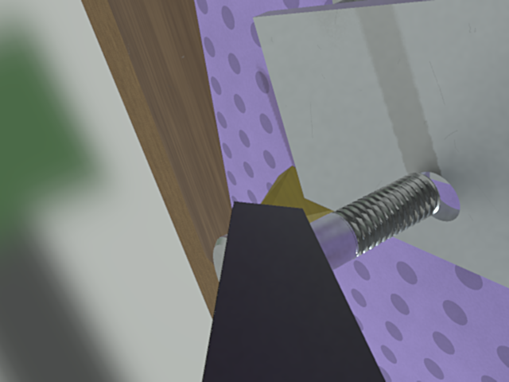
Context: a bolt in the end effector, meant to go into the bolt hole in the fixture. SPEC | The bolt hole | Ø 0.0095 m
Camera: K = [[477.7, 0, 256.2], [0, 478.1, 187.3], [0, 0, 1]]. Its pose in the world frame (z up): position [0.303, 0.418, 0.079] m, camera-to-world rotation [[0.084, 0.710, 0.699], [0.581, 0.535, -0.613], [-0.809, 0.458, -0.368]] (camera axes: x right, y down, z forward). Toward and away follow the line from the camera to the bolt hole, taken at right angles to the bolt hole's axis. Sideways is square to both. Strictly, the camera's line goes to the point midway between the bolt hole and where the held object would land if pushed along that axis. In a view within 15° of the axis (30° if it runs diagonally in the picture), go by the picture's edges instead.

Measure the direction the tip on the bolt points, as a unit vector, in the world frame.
[0.11, 0.04, -0.99]

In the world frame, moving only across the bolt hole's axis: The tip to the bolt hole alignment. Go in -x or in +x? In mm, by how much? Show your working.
Move down in the image ≈ 1.7 mm, along [0.47, 0.88, 0.00]
Move away from the camera ≈ -0.3 mm, along [0.88, -0.47, 0.00]
x: 1.7 × 0.47 + -0.3 × 0.88 = 0.5 mm
=> +x, 0.5 mm

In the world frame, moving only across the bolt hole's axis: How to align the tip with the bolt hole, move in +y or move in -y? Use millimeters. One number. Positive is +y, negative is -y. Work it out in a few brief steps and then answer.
Move down in the image ≈ 1.7 mm, along [0.47, 0.88, 0.00]
Move away from the camera ≈ -0.3 mm, along [0.88, -0.47, 0.00]
y: 1.7 × 0.88 + -0.3 × -0.47 = 1.6 mm
=> 1.6

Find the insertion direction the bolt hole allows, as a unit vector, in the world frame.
[0.00, 0.00, -1.00]

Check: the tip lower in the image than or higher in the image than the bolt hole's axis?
Higher

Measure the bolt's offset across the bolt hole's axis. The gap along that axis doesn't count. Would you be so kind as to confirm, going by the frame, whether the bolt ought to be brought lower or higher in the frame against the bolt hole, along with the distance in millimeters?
Lower, 1.7 mm

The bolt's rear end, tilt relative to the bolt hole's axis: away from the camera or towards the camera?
Towards

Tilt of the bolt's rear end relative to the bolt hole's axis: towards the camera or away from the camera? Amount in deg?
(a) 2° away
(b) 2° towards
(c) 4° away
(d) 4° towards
d

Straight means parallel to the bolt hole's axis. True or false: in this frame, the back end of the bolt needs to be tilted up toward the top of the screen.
False

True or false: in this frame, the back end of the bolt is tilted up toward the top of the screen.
True

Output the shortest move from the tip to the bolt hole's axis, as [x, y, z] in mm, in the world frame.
[0.5, 1.7, 0.0]
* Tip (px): (422, 193)
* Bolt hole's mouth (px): (435, 196)
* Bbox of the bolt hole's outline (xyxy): [413, 172, 460, 221]
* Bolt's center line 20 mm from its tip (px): (331, 241)
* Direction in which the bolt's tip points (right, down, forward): [0.84, -0.36, 0.42]
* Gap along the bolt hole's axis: 1.5 mm
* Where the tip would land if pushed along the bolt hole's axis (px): (428, 189)
